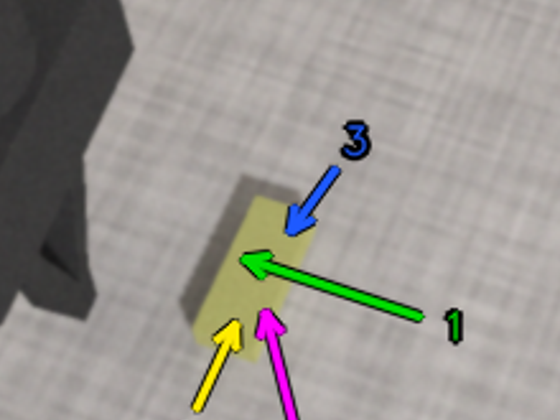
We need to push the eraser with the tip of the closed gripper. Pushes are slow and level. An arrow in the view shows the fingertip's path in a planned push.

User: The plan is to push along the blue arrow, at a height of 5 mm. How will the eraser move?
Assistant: It slides along with almost no turn.
